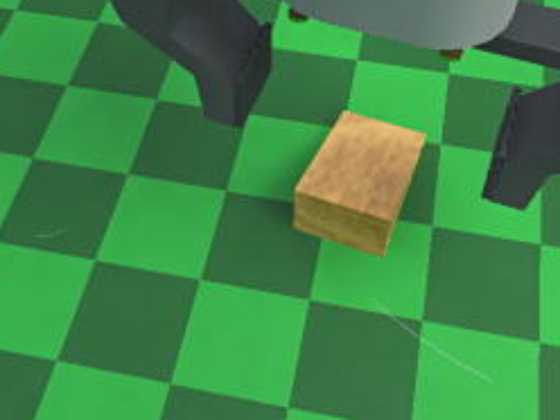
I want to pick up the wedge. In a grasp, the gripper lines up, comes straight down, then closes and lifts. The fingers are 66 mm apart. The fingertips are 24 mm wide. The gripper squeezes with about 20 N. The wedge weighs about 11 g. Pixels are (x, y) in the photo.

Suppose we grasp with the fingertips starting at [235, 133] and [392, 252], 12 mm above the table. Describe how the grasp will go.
It's held firmly, and lifts cleanly.
